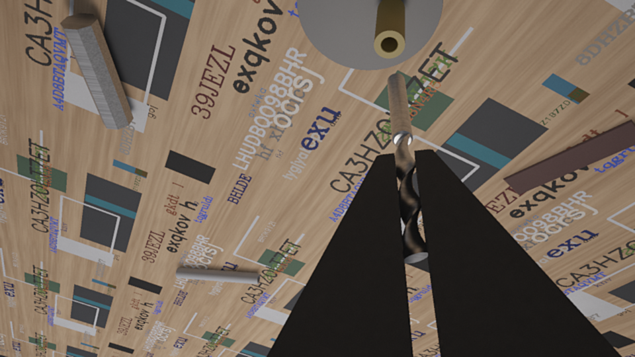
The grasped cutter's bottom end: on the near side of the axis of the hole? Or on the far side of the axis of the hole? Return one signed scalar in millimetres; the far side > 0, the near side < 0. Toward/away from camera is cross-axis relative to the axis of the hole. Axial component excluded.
+1.8
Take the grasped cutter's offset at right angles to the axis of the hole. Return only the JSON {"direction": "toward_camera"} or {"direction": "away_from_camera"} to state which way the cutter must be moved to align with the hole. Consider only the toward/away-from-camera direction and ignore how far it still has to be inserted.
{"direction": "toward_camera"}
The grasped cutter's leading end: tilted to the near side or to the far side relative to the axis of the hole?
far side
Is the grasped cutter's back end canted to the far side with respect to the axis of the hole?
no
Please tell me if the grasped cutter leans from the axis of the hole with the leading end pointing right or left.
left
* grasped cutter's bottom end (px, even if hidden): (395, 80)
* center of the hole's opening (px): (389, 44)
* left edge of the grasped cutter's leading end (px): (388, 80)
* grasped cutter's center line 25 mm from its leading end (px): (400, 125)
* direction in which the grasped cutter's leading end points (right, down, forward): [0.07, -0.66, 0.75]
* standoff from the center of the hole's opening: 18.6 mm
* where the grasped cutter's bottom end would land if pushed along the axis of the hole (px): (396, 49)
